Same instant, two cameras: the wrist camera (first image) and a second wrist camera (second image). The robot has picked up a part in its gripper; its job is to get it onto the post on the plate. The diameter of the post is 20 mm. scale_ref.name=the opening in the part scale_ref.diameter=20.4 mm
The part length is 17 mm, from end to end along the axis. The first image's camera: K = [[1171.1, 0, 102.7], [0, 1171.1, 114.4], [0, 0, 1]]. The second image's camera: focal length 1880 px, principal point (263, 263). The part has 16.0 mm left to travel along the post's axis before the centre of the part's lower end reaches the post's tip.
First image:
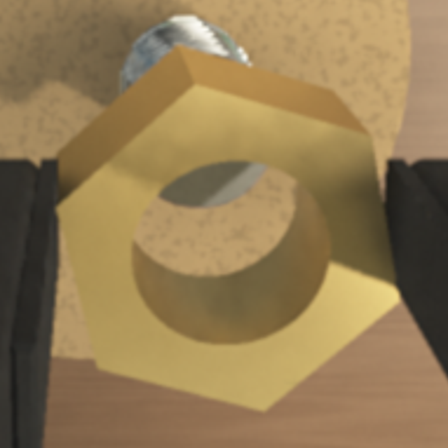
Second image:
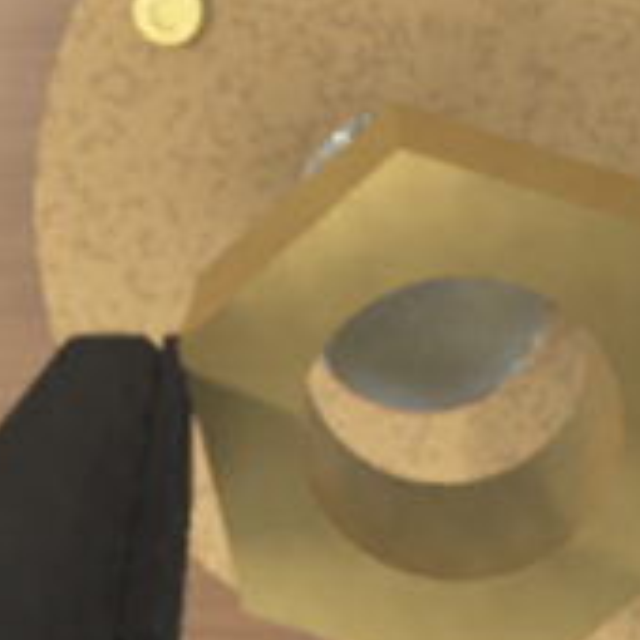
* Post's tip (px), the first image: (200, 140)
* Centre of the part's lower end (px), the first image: (209, 195)
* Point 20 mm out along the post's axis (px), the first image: (215, 193)
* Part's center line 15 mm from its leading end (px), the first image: (228, 247)
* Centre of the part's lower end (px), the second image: (445, 349)
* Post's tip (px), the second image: (423, 305)
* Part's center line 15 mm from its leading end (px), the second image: (458, 421)
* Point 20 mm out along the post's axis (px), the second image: (447, 391)
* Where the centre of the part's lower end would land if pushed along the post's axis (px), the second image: (427, 285)
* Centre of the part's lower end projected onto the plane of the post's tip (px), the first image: (198, 152)

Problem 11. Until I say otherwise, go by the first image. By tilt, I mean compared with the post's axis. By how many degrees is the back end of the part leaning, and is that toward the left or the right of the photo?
2°, toward the right.

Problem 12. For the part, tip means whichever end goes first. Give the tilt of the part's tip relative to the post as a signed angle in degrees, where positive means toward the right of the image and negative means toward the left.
-2°

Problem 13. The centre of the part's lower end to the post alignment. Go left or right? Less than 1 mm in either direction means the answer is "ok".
ok

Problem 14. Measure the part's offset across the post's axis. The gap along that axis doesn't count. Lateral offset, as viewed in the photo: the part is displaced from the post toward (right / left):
Left

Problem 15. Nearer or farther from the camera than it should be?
farther

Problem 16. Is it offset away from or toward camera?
Away

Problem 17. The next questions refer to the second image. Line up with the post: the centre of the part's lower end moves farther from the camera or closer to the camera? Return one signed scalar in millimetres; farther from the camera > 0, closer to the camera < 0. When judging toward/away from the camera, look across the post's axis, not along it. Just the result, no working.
+2
